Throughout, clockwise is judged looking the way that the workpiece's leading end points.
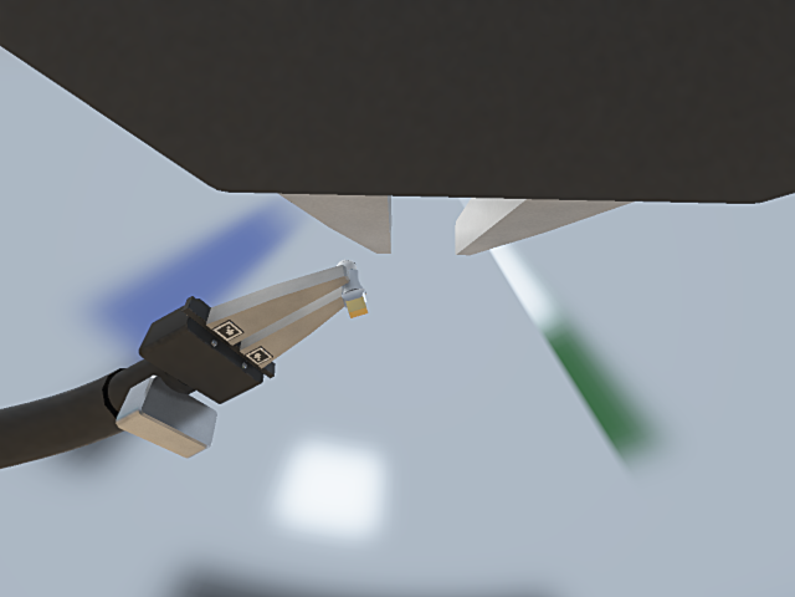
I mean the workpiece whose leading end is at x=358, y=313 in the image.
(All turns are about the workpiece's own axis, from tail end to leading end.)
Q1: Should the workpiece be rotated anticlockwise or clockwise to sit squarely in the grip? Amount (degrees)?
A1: 16 degrees clockwise

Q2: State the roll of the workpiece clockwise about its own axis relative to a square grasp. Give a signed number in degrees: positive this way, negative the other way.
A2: -16
